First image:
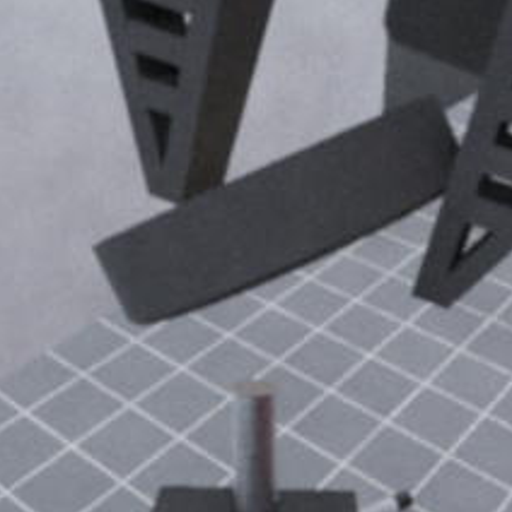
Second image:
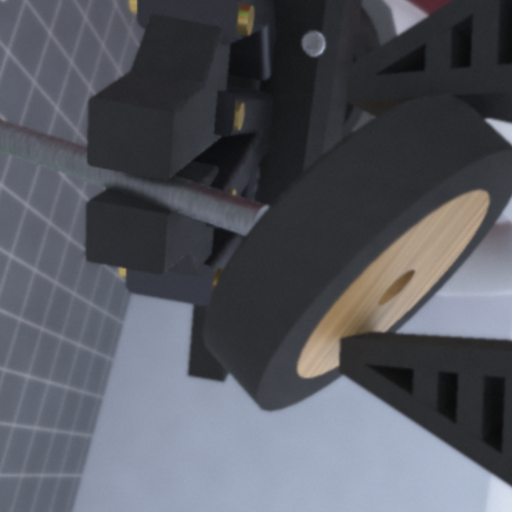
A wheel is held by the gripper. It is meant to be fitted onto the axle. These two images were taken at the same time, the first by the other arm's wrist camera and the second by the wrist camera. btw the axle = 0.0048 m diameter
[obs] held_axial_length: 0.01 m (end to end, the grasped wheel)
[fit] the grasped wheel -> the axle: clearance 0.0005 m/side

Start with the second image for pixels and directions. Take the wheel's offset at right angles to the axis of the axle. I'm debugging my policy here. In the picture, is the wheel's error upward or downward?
Upward
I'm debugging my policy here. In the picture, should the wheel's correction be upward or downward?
Downward
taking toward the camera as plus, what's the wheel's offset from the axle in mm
+7.6 mm
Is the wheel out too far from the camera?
No
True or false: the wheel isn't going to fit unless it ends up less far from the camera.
False
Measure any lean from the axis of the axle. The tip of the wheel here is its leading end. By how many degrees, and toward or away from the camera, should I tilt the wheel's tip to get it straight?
3 degrees, away from the camera.
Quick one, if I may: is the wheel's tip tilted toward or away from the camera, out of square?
Toward
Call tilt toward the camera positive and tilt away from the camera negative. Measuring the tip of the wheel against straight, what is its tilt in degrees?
+3°
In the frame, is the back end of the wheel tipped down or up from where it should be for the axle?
down
